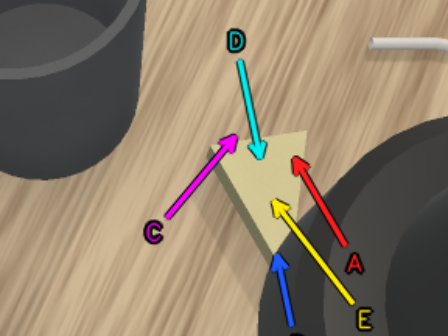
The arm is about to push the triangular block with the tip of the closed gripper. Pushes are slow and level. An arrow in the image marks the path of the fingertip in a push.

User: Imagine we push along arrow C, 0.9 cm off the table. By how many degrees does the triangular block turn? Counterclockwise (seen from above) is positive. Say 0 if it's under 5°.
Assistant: -35
